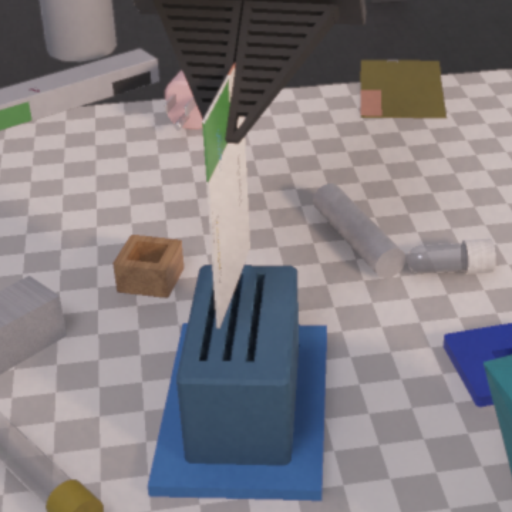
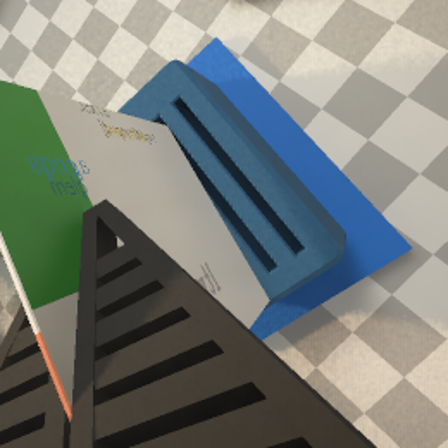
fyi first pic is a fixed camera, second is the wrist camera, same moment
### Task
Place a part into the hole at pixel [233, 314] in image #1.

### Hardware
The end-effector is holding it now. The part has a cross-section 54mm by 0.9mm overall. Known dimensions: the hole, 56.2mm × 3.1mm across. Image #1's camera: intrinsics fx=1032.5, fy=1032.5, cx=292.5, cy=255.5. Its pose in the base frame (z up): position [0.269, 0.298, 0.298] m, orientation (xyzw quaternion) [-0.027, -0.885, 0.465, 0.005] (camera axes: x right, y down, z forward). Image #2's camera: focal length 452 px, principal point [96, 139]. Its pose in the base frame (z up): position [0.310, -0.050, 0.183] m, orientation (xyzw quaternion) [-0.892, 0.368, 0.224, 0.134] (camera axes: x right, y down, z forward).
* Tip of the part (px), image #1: [234, 286]
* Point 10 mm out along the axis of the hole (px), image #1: [232, 293]
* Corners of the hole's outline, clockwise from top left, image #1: [236, 272], [243, 272], [230, 360], [222, 360]
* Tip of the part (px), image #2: [213, 207]
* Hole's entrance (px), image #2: [209, 188]
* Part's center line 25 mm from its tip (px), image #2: [183, 214]
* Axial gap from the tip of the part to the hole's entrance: 9.1 mm
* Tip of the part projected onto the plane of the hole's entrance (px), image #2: [222, 206]
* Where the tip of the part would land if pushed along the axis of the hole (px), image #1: [235, 304]
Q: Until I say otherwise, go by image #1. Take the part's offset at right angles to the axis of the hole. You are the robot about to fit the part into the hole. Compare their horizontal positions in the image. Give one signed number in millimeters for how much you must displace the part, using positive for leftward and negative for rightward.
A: +1.1 mm
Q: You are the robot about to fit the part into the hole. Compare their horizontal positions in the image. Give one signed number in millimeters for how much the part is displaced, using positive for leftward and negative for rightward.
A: -1.1 mm
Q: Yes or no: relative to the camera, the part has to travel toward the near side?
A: Yes
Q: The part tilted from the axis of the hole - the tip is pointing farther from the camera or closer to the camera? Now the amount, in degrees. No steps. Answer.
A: 0°
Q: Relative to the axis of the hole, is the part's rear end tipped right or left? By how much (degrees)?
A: 0°
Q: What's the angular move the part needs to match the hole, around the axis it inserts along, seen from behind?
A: 8 degrees counterclockwise
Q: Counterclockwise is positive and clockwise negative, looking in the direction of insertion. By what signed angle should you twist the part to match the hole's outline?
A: +8°
